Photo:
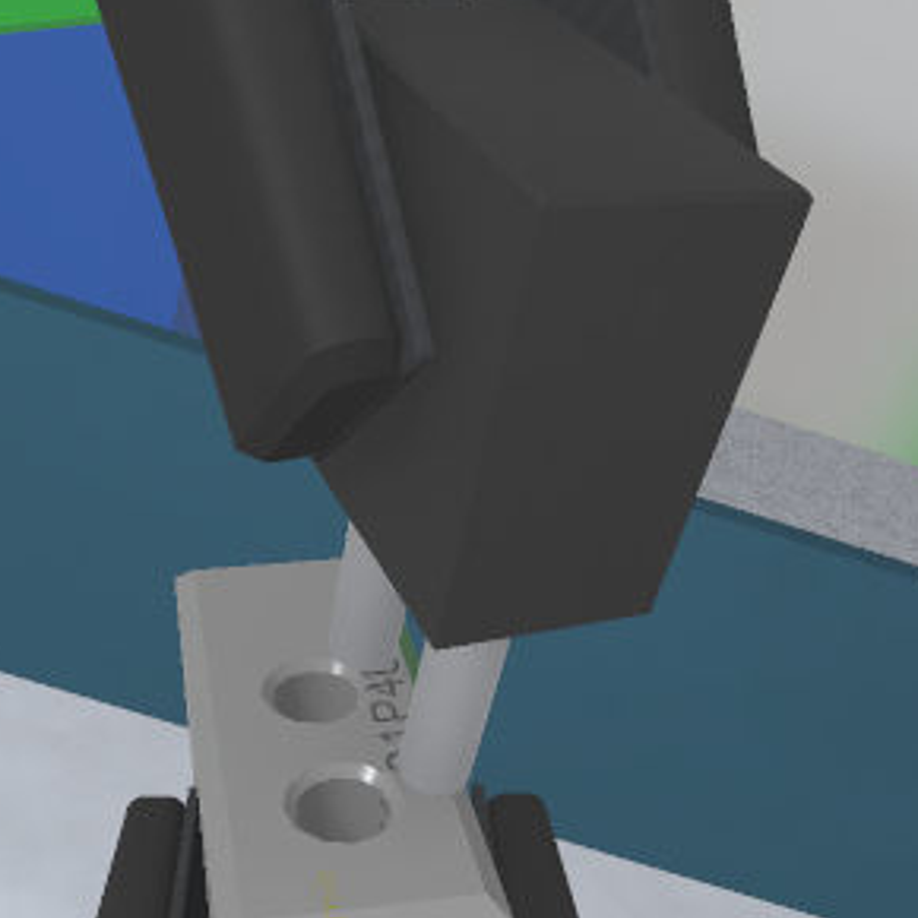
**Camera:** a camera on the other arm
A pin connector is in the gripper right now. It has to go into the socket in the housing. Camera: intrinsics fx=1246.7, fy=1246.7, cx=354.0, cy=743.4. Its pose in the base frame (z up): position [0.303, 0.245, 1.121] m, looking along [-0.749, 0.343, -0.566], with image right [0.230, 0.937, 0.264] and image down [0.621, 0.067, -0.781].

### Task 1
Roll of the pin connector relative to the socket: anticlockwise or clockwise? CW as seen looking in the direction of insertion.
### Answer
Anticlockwise
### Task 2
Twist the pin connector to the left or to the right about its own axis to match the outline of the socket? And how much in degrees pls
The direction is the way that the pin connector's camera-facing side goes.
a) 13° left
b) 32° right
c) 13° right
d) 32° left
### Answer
a
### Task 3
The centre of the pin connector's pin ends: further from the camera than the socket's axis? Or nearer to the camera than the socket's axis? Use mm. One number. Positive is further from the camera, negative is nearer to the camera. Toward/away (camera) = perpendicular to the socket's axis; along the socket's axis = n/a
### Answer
1.9
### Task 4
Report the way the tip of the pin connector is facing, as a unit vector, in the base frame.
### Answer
[-0.13, 0.16, -0.98]
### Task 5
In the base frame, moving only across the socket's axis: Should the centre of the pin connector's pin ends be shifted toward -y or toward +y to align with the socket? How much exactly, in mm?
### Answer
-y, 4.7 mm
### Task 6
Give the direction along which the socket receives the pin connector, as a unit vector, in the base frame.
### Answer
[0.00, 0.26, -0.97]
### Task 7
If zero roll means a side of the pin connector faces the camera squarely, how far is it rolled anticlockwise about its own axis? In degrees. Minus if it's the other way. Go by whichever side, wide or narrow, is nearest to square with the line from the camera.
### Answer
33
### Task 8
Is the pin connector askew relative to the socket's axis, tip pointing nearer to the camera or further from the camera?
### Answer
Further
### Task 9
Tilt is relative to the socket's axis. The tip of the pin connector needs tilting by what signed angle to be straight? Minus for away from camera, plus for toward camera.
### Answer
+6°
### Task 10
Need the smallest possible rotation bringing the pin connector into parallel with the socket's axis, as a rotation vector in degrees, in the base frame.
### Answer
[6, -7, -2]
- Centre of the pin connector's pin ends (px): [396, 706]
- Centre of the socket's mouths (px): [328, 742]
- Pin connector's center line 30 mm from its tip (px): [492, 282]
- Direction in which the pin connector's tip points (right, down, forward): [-0.14, 0.70, 0.70]
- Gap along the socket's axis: 1.7 mm
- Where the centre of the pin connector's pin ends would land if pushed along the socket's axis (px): [395, 726]
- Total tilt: 9°
